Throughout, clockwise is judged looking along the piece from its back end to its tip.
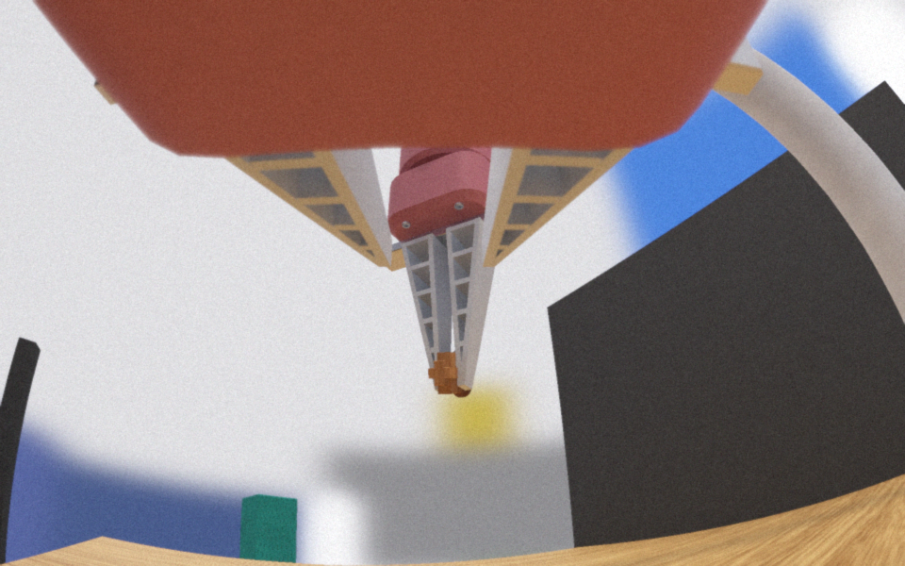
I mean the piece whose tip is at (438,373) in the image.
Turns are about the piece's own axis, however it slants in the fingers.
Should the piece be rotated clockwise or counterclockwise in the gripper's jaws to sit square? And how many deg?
clockwise, 8.3°

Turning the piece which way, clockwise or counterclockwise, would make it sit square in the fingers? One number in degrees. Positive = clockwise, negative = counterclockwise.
8.3
